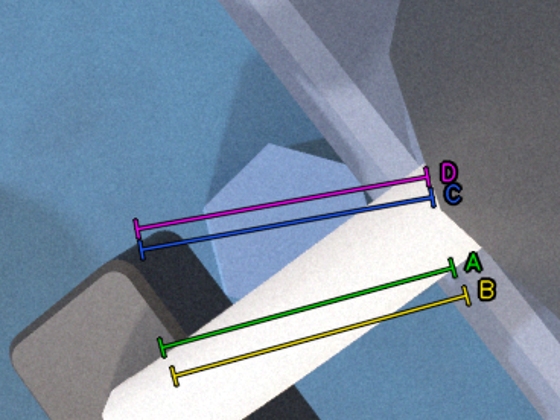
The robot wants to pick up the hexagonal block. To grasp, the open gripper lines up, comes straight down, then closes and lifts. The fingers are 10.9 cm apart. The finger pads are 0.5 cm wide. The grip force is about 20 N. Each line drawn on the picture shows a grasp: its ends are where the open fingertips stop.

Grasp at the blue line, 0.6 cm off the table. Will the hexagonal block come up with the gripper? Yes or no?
Yes
